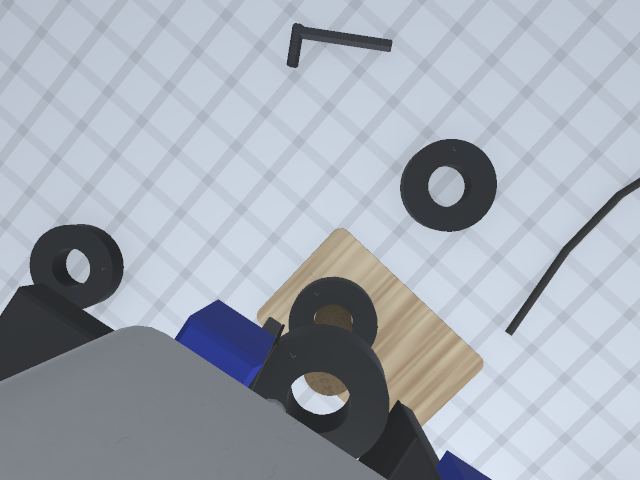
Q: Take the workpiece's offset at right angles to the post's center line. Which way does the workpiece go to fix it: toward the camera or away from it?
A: Toward the camera, 3.1 mm.
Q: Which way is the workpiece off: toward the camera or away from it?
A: Away from the camera, 3.1 mm.
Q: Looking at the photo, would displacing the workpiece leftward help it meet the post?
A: No
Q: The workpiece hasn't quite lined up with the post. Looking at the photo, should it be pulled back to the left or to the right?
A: It should be pulled back to the right.
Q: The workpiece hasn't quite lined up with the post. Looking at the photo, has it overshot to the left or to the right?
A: It has overshot to the left.
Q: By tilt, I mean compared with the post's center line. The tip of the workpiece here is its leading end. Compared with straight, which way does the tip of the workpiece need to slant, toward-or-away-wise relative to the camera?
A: Away from the camera
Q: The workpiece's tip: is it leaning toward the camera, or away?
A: toward
